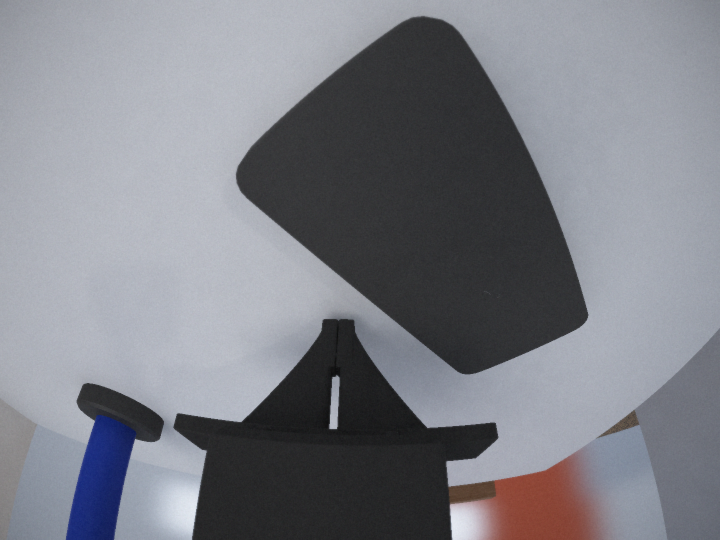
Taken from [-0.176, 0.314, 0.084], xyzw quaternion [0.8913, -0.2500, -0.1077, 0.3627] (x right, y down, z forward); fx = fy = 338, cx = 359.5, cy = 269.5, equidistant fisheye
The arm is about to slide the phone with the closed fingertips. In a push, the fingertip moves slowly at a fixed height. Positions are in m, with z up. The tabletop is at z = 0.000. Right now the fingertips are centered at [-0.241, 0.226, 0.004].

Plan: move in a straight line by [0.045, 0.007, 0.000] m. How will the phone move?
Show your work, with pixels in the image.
The push goes from [339, 325] to [436, 274].
In the image, it goes mostly right.
The center of mass is at [463, 260].
The push's line passes through the center of mass.
Pushing right, through the center of mass, slides it with almost no turn.
Answer: It slides along with almost no turn.

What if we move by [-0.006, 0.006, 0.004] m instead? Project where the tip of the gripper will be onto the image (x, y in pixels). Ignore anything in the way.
[317, 329]
